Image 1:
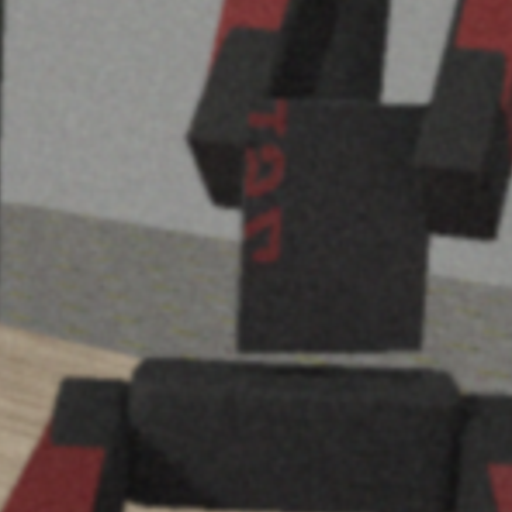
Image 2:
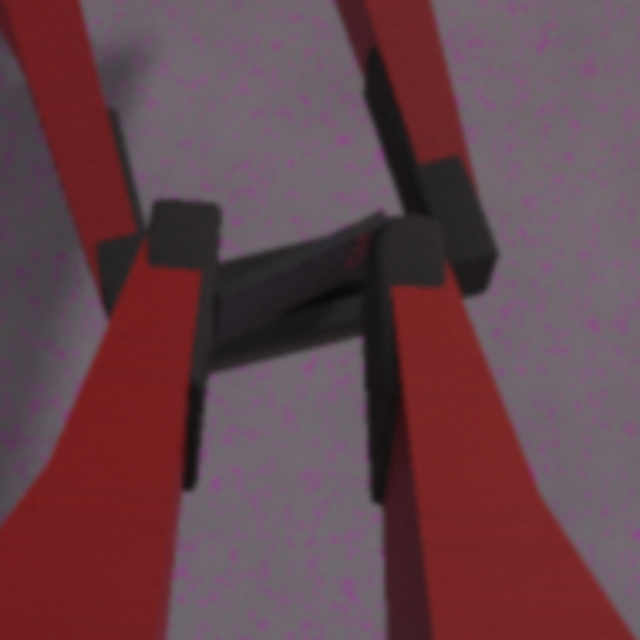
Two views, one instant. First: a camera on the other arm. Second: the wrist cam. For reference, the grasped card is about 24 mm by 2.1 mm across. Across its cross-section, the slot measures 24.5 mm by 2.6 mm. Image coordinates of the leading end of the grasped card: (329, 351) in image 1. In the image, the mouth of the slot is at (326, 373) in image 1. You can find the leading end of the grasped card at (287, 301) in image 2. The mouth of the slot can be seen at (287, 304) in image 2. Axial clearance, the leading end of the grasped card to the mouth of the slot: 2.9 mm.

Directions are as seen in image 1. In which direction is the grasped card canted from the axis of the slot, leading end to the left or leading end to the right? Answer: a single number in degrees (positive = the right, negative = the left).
-0.3
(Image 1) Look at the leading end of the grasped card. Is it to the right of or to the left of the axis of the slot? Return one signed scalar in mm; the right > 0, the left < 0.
0.2
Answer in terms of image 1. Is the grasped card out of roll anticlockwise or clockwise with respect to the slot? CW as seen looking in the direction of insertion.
Anticlockwise
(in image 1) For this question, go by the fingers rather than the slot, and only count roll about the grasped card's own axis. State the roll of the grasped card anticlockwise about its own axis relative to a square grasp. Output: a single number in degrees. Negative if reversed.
30.5
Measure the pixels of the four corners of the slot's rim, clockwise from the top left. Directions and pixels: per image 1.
(230, 366), (421, 374), (423, 379), (229, 372)
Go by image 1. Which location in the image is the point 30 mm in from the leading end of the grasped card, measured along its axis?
(343, 118)
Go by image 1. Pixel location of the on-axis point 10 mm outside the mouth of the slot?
(330, 297)
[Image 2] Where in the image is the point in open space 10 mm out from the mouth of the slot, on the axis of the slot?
(292, 293)
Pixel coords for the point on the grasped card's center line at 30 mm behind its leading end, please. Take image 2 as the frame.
(301, 259)
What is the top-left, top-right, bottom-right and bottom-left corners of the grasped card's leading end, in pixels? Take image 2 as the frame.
(210, 330), (356, 260), (363, 272), (216, 343)
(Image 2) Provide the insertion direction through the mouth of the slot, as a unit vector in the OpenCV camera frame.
[-0.06, 0.38, 0.92]
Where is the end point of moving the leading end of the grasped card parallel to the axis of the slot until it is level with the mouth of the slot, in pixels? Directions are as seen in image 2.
(285, 304)
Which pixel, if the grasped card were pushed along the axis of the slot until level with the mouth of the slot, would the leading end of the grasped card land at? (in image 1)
(327, 373)
